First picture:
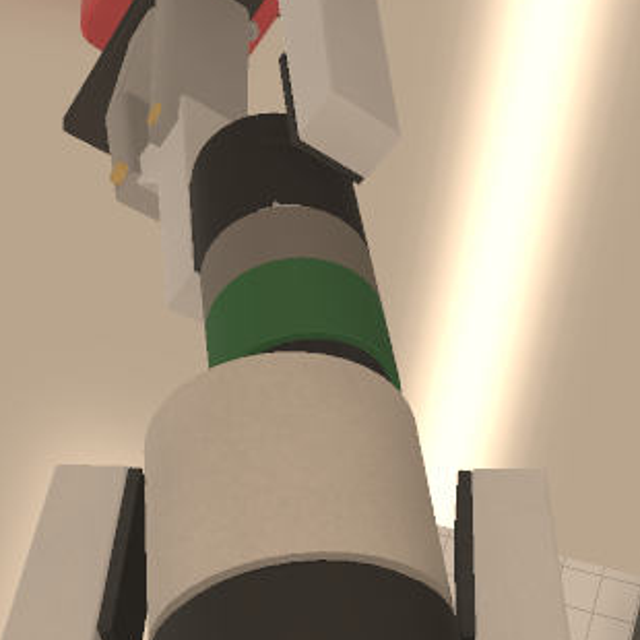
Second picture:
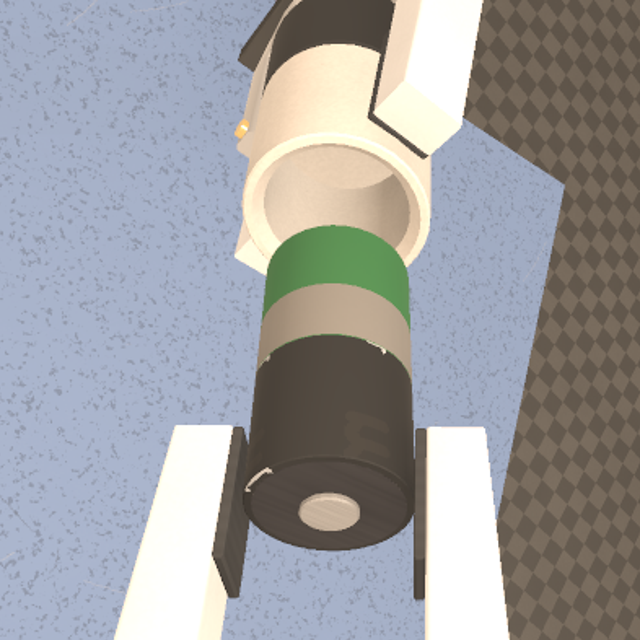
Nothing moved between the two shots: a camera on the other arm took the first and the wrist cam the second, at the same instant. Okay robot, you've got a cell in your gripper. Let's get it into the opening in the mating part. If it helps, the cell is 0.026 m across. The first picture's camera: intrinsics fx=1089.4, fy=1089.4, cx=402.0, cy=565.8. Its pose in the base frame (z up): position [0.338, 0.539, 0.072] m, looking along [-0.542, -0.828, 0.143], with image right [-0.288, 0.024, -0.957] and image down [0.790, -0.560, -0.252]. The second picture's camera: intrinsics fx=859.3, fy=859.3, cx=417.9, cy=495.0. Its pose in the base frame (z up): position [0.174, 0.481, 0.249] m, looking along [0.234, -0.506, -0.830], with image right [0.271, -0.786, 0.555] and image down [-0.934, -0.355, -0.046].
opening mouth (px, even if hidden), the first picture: (282, 447)
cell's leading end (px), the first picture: (308, 404)
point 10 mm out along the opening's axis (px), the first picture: (276, 390)
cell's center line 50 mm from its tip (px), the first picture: (271, 184)
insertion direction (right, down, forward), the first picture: [0.15, 0.82, -0.55]
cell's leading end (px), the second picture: (338, 281)
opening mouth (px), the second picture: (336, 219)
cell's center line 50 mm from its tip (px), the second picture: (329, 508)
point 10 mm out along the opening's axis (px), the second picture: (333, 255)
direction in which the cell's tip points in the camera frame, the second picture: [-0.03, -0.82, 0.57]
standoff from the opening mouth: 11 mm
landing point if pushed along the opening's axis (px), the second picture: (341, 243)
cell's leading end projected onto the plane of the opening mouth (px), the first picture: (316, 464)
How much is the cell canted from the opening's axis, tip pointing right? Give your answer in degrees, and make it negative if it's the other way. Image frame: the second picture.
-2
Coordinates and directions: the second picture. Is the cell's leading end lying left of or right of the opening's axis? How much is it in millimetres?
right, 1 mm
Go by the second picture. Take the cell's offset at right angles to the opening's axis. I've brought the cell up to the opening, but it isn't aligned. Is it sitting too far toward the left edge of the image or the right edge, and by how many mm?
The right edge, 1 mm
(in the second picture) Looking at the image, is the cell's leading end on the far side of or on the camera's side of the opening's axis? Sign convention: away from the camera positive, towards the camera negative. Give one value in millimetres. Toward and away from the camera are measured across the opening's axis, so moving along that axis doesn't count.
6
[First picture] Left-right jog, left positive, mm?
4 mm
